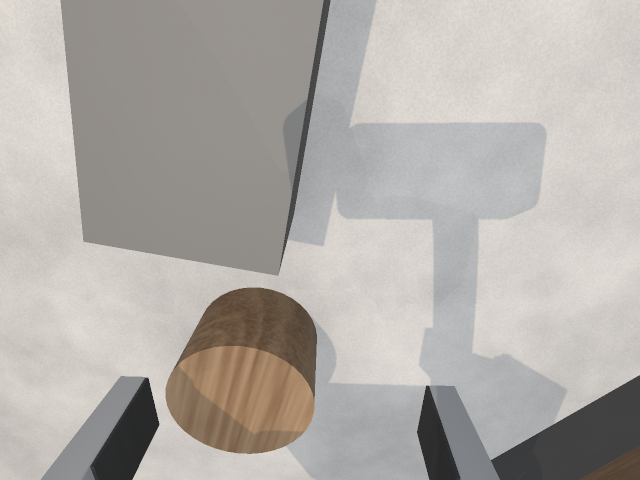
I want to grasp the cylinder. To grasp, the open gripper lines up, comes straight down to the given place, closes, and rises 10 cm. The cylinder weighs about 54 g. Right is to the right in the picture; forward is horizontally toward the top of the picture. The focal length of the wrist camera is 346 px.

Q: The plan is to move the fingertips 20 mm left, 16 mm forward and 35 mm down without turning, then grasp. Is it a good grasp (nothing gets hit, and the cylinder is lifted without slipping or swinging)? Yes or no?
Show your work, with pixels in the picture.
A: Open fingertips: [136, 298] and [353, 304]
Their height above the table: 14 mm
Way in: clear.
The fingers overlap it by 24 mm from their tips.
They meet a corner or a slope.
That's too steep for friction to hold.
Answer: No
